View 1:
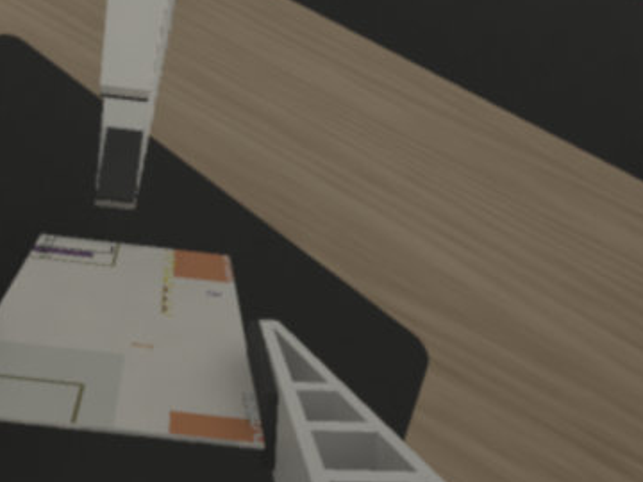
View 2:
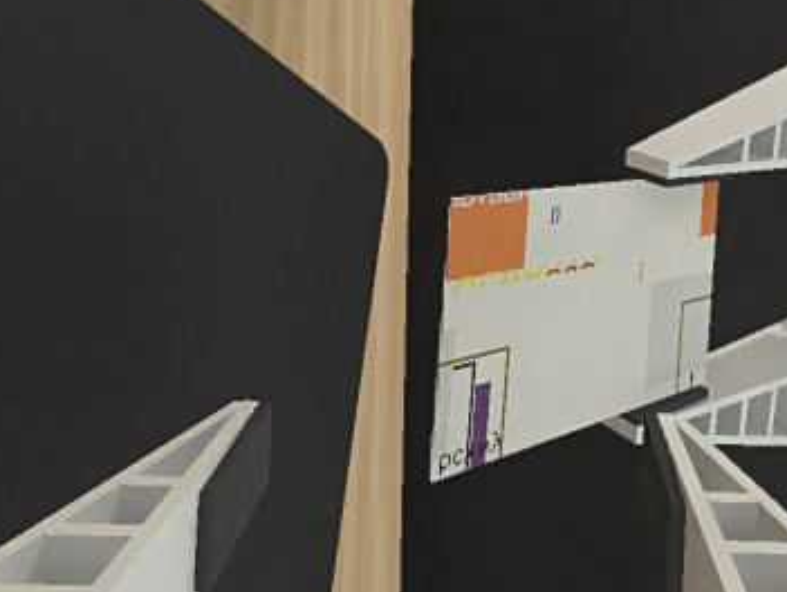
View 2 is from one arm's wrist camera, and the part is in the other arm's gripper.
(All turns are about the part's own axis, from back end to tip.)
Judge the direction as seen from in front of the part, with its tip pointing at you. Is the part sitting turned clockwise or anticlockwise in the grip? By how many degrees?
4 degrees anticlockwise
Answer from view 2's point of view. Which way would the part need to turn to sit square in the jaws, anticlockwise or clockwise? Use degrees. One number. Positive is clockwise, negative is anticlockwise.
4
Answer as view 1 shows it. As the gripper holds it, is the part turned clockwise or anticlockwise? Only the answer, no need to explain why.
Clockwise
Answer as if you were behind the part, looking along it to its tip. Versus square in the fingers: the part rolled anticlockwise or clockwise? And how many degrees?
4 degrees clockwise
